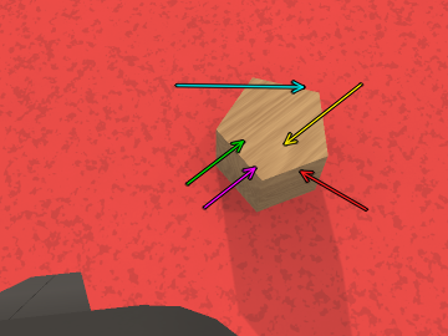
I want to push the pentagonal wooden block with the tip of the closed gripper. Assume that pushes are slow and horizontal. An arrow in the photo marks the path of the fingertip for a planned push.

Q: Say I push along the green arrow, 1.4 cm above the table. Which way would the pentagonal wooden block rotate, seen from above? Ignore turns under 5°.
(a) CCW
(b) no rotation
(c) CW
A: c
